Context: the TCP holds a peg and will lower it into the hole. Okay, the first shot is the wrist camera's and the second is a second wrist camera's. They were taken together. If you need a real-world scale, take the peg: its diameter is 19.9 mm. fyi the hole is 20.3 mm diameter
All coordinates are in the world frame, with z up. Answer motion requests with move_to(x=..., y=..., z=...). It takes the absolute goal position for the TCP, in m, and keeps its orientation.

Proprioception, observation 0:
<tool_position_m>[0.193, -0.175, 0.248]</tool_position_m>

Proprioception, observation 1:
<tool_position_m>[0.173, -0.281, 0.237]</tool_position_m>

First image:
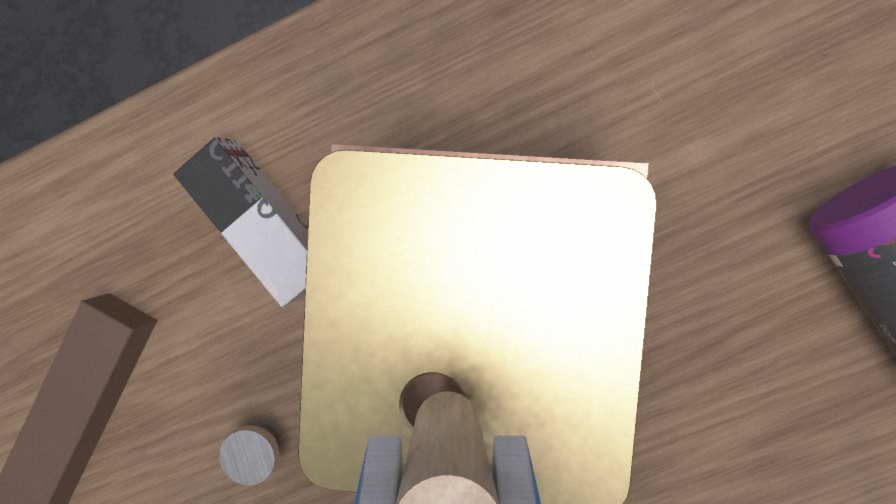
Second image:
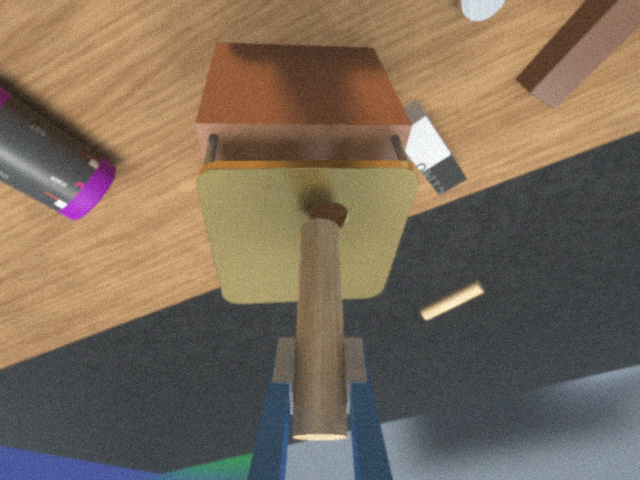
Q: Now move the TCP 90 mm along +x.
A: move_to(x=0.263, y=-0.281, z=0.237)
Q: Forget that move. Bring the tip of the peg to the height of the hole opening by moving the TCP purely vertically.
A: move_to(x=0.173, y=-0.281, z=0.226)
